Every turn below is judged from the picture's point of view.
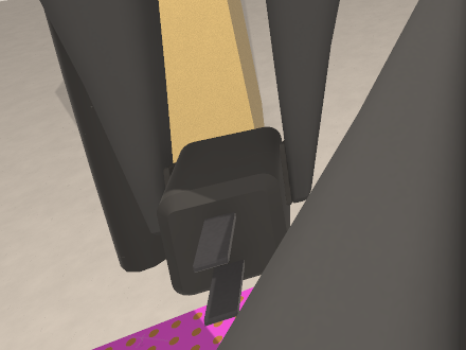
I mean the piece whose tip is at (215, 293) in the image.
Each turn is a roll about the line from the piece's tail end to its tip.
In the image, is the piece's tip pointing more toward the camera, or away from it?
Toward

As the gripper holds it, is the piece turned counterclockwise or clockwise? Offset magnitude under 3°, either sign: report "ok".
ok

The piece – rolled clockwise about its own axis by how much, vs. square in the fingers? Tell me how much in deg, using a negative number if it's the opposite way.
2
